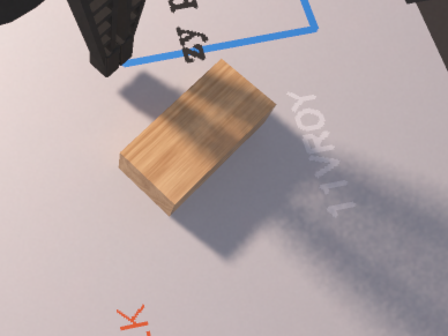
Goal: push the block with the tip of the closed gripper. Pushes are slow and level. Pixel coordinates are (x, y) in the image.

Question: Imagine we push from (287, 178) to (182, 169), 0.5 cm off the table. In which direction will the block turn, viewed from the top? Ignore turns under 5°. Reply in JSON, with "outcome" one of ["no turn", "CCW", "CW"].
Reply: {"outcome": "CW"}
